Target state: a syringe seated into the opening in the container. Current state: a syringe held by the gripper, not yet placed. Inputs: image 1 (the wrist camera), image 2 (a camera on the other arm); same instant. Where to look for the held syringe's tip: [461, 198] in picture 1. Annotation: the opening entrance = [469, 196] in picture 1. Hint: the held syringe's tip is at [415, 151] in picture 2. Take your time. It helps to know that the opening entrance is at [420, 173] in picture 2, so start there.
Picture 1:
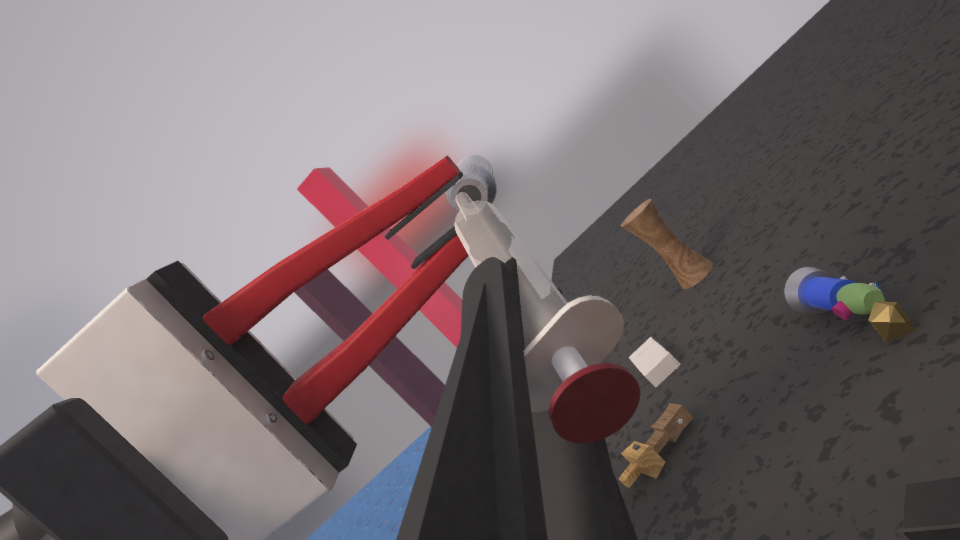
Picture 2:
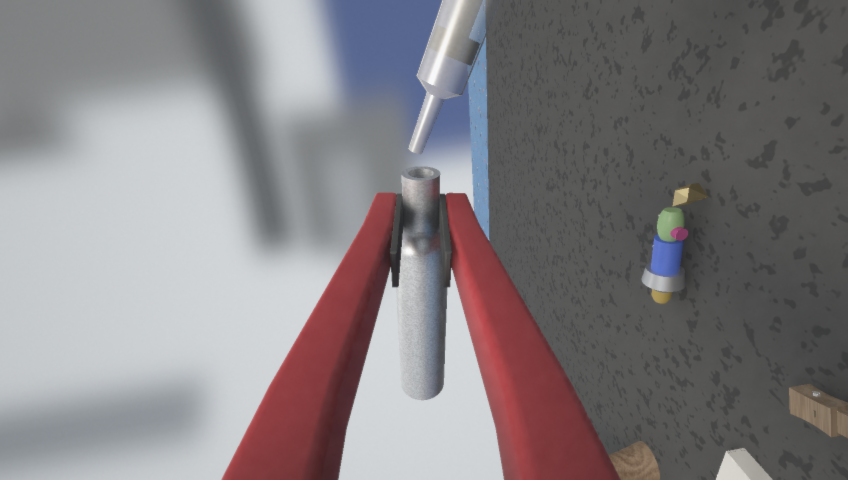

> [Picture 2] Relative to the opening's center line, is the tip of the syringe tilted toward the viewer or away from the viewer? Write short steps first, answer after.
If it were straight, the syringe would be seen about 72° from end-on
It's seen about 75° from end-on
Its back end leans 75 - 72 = 3° away from the viewer, so its tip points toward the viewer
Final answer: toward
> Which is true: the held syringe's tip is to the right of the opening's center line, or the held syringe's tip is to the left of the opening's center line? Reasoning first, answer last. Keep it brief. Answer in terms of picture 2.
Tip at [415, 151], opening at [420, 173]
Gap along the axis ≈ 7.9 mm
Pushed straight in, it lands at [415, 174]
Its miss has a component of 5.4 px to the left
Scale that way ≈ 3.04 px/mm
Offset = 5.4 / 3.04 = 1.8 mm
Final answer: left
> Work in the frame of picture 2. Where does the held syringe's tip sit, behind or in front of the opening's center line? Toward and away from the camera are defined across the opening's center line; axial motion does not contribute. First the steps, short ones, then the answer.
Tip at [415, 151], opening at [420, 173]
Gap along the axis ≈ 7.9 mm
Pushed straight in, it lands at [415, 174]
Its miss has a component of 1.6 px toward the viewer
Scale that way ≈ 1.12 px/mm
Offset = 1.6 / 1.12 = 1.4 mm
Final answer: in front
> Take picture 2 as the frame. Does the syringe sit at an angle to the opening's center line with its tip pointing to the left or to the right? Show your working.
Tip at [415, 151]
30 mm back along its center line: [451, 52]
If it were straight, that would be at [413, 45]
The difference has a component of 38.4 px to the right
At about 3.58 px/mm, that's 38.4 / 3.58 = 10.7 mm
Its back end leans asin(10.7 / 30) = 21° that way, so its tip points to the left
Final answer: left
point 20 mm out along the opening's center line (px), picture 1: [467, 204]
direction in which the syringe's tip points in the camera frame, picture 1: [-0.26, -0.46, 0.85]
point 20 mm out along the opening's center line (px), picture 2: [420, 110]
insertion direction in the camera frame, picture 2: [0.00, 0.86, 0.52]
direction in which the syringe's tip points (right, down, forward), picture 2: [-0.35, 0.82, 0.44]
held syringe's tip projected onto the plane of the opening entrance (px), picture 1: [462, 195]
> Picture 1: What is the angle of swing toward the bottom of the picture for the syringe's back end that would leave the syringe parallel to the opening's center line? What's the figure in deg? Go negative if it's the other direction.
-14
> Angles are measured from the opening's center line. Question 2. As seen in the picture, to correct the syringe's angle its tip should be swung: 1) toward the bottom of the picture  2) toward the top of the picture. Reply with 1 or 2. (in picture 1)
1
